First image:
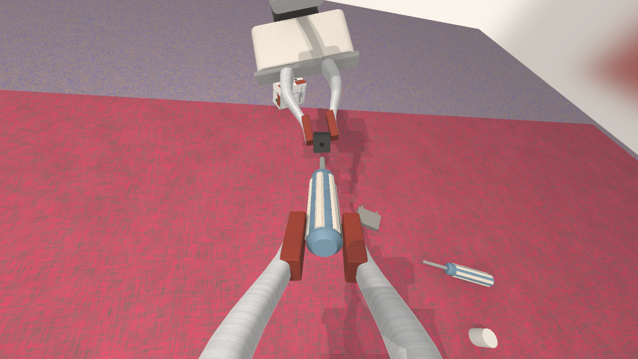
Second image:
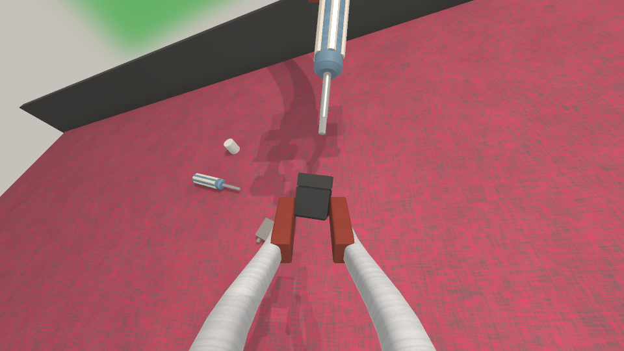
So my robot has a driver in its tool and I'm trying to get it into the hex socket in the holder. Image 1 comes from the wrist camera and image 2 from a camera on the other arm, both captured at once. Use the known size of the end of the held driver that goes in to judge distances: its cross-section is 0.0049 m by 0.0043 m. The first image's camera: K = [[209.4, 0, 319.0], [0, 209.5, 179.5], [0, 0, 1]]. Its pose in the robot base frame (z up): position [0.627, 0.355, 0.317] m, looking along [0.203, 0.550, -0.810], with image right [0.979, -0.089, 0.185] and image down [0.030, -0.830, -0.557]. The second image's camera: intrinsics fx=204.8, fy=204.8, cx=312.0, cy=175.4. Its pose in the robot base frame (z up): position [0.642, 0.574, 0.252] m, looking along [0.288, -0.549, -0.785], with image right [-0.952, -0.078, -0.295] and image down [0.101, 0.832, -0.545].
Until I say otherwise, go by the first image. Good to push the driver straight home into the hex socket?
No. Tilt the driver's rear end 2 degrees left and 3 degrees to the near side, pivoting on its leading end. Twist it 23 degrees counterclockwise, as seen from its rear end. Move the driver 1.5 mm left and 6.4 mm to the near side. Then guide it straight in.
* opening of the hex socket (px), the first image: [321, 144]
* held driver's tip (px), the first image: [322, 158]
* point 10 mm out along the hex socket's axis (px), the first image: [321, 147]
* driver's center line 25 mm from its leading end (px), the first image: [322, 169]
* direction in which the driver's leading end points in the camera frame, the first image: [0.00, -0.48, 0.88]
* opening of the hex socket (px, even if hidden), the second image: [316, 175]
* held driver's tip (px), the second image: [321, 133]
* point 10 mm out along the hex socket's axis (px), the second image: [318, 157]
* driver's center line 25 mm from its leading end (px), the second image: [325, 94]
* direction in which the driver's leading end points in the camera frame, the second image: [-0.09, 0.99, -0.08]
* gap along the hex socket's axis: 25.7 mm
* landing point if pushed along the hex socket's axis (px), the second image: [317, 175]
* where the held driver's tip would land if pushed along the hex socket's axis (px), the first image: [322, 150]
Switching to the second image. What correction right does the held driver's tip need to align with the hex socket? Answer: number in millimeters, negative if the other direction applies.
-0.1
